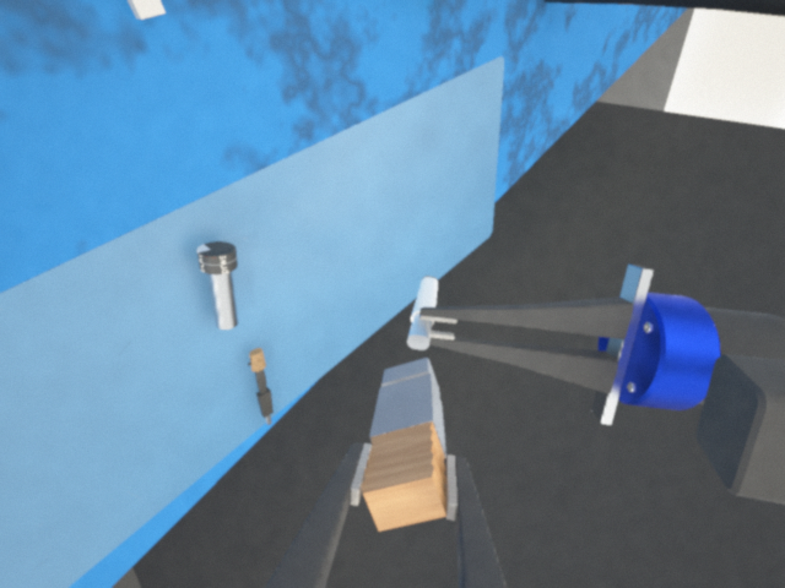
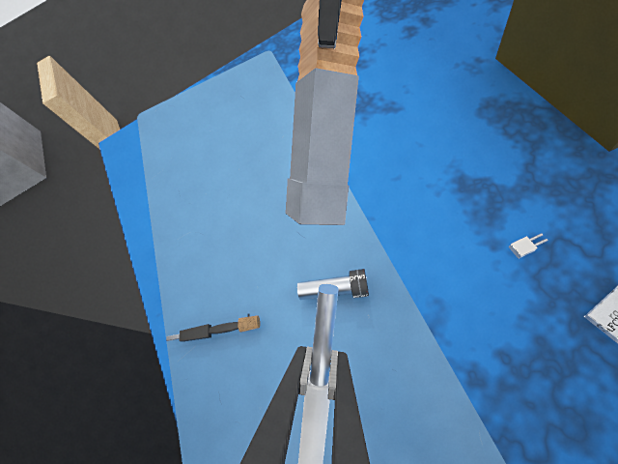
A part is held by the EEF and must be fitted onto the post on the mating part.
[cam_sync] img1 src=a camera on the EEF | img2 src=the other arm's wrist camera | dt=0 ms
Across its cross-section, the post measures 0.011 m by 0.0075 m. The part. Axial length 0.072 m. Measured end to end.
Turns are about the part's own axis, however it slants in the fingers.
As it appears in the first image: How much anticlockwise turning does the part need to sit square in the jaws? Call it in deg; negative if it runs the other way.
-23
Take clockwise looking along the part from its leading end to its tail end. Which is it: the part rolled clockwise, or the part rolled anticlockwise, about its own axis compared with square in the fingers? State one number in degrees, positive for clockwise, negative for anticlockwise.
23
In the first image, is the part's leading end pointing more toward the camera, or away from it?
away
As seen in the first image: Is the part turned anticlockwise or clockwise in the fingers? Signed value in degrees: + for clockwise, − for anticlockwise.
-23
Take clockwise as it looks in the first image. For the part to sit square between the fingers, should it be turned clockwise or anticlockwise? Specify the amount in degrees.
clockwise, 23°
